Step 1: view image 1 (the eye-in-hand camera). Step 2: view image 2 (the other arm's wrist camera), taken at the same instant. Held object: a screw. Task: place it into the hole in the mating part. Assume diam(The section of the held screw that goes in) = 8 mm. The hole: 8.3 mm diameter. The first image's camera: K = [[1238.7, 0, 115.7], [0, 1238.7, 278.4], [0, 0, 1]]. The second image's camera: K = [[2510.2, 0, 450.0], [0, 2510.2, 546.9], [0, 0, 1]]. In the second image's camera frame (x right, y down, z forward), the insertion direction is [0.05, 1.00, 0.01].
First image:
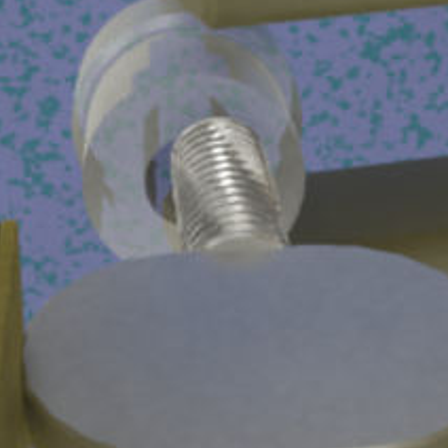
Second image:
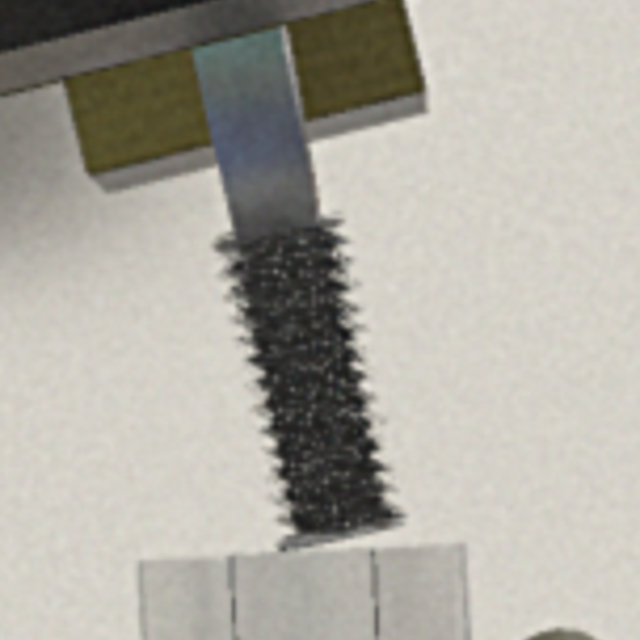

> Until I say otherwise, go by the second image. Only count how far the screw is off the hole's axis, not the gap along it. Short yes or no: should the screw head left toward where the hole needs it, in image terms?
Yes

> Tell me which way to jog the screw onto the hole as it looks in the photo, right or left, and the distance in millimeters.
Left, 2.4 millimeters

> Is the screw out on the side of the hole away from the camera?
No

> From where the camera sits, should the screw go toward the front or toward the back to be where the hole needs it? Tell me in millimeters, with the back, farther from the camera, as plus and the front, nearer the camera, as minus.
+2.0 mm

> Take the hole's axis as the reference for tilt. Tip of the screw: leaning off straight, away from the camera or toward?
Away

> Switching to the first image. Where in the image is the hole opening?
[193, 182]

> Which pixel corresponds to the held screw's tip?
[216, 157]

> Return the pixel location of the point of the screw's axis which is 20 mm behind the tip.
[244, 297]

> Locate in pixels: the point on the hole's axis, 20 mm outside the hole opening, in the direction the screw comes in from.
[205, 287]

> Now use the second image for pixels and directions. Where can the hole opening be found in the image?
[301, 551]

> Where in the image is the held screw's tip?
[343, 537]

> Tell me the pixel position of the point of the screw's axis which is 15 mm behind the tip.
[288, 275]

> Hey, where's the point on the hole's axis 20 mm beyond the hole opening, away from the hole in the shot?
[283, 200]

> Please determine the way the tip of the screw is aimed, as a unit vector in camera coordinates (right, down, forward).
[0.21, 0.98, 0.05]

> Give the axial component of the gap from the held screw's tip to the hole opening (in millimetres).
0.7

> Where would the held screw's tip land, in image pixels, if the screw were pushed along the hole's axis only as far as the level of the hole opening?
[344, 549]

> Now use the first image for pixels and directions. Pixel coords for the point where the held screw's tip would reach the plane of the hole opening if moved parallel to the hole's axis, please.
[216, 154]
